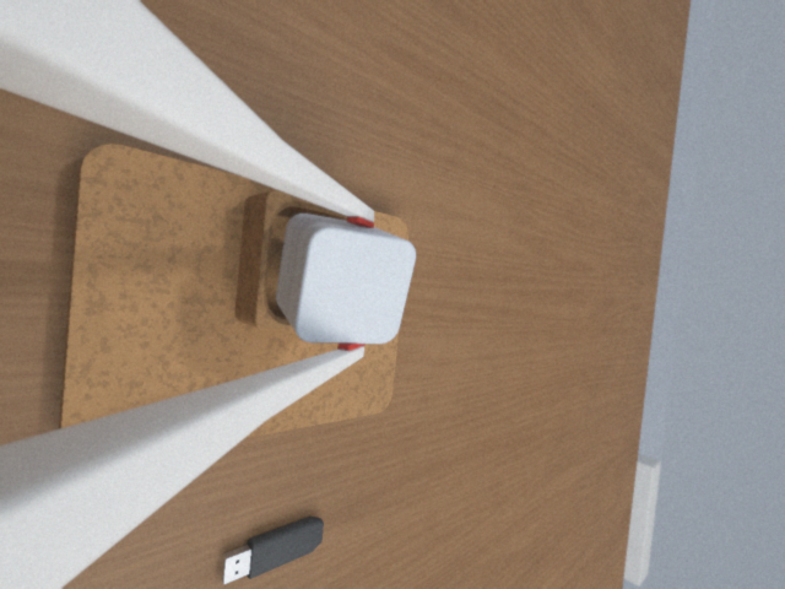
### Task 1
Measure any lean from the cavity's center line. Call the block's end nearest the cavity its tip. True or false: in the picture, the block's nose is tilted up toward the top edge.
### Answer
True

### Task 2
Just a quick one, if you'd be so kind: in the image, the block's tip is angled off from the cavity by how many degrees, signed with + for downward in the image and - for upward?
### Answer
-14°

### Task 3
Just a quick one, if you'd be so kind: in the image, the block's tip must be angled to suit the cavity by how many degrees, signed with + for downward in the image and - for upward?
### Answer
+14°

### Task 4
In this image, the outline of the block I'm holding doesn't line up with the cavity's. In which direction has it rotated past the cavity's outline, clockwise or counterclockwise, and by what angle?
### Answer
Counterclockwise, 2°.

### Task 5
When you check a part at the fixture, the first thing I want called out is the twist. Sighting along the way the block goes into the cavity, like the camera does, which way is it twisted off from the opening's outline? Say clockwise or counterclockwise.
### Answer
counterclockwise

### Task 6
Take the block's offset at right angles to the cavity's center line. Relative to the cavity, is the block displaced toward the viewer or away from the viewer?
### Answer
Toward the viewer

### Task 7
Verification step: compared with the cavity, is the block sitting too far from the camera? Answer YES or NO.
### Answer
NO

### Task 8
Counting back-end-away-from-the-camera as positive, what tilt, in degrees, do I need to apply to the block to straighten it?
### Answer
13 degrees

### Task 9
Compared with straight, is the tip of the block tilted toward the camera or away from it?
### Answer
The tip is tilted 13° away from the camera.
